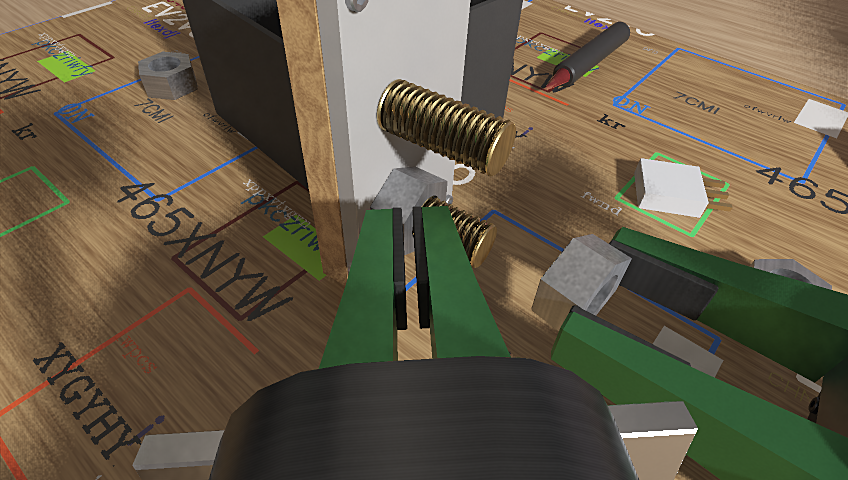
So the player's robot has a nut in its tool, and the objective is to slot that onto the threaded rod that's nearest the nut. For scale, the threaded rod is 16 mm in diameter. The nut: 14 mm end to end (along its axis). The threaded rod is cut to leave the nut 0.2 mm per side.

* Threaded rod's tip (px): [485, 247]
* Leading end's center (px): [561, 271]
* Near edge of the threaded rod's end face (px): [480, 244]
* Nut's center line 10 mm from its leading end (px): [589, 290]
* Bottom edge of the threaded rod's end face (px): [475, 267]
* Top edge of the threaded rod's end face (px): [495, 227]
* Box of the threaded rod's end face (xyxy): [474, 226, 496, 267]
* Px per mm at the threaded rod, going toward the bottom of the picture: 3.1
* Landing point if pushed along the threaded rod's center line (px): [489, 236]
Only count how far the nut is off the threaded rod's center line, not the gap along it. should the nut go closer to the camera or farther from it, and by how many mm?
farther from the camera, 1.9 mm
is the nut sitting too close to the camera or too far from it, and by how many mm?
too close to the camera, 1.9 mm
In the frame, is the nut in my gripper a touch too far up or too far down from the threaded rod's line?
up
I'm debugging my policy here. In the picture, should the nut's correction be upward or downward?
Downward
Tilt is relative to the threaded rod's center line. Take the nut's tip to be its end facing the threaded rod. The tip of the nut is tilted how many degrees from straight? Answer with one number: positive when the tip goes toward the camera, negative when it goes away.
-8°
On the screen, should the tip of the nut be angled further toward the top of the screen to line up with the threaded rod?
No
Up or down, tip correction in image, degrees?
Down 9°
